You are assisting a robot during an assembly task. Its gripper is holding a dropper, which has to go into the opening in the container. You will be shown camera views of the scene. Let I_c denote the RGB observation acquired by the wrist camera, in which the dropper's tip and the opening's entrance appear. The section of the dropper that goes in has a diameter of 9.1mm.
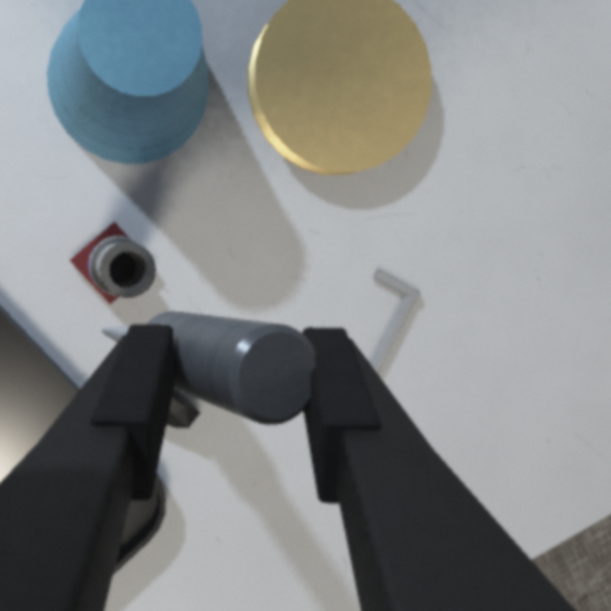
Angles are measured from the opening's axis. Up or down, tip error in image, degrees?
Down 2°
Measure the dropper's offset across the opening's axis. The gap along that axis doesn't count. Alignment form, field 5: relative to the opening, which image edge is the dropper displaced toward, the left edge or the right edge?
Left edge
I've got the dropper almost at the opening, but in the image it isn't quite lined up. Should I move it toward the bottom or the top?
top
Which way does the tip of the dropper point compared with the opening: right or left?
Left
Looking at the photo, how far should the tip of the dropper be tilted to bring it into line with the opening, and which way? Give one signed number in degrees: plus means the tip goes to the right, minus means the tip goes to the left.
13°
